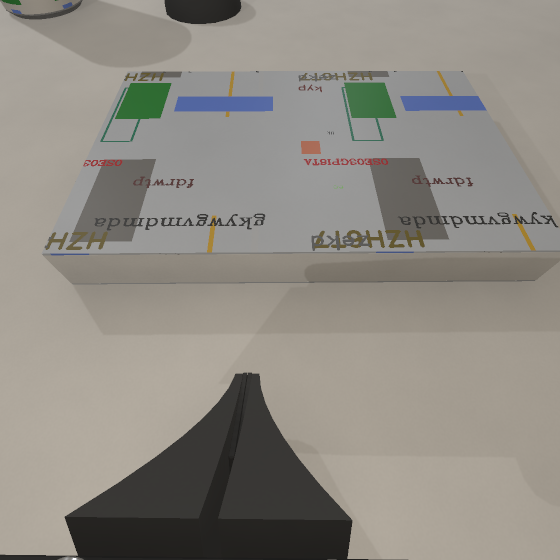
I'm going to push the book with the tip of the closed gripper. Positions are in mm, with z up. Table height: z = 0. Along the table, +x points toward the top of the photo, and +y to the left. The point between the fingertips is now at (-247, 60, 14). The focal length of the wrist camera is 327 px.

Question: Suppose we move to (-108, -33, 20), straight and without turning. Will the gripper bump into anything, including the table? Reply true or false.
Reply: true

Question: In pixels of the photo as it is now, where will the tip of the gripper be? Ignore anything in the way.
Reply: (437, 110)
